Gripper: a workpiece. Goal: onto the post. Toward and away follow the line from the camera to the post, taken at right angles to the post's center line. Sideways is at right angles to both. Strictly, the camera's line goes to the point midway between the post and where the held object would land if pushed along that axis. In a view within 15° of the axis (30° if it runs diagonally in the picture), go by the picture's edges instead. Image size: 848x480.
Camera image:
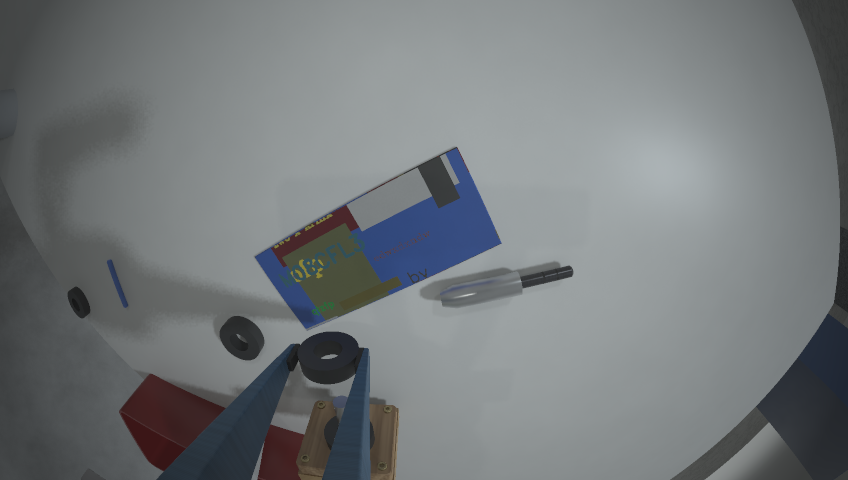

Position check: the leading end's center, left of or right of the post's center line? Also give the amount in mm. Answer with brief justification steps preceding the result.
Leading end at (330, 363), post at (341, 401)
Gap along the axis ≈ 28.1 mm
Pushed straight on, it lands at (339, 401)
Its miss has a component of 1.5 px left
Scale that way ≈ 1.86 px/mm
Offset = 1.5 / 1.86 = 0.8 mm
Answer: 0.8 mm left
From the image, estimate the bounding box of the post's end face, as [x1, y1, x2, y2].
[332, 395, 349, 408]
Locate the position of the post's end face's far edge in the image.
(339, 395)
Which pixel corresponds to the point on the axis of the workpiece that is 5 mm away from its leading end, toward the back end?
(329, 355)
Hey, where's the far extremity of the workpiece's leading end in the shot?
(327, 345)
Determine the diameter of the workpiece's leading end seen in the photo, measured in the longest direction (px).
60
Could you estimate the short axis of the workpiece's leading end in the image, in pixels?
39
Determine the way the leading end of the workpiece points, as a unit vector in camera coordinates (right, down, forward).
[0.00, 0.94, 0.35]
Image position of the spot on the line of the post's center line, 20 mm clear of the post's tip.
(335, 375)
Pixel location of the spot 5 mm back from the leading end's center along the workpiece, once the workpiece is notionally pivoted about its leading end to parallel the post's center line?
(329, 355)
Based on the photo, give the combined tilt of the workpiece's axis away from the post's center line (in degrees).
0
